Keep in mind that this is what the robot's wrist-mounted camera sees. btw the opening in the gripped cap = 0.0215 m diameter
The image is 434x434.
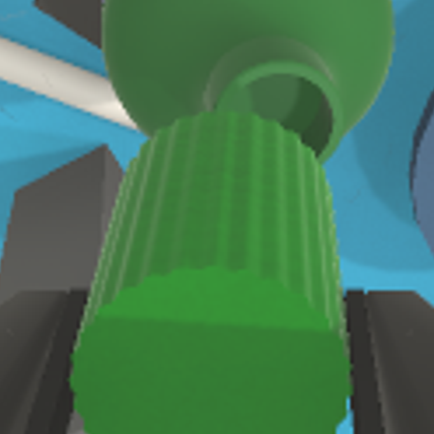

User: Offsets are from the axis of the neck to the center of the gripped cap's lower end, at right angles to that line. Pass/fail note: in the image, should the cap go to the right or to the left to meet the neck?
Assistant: To the right

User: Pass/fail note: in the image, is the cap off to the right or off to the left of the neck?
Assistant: Off to the left

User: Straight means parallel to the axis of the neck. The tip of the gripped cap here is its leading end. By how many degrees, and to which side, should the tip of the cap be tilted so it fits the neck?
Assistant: 8° to the left
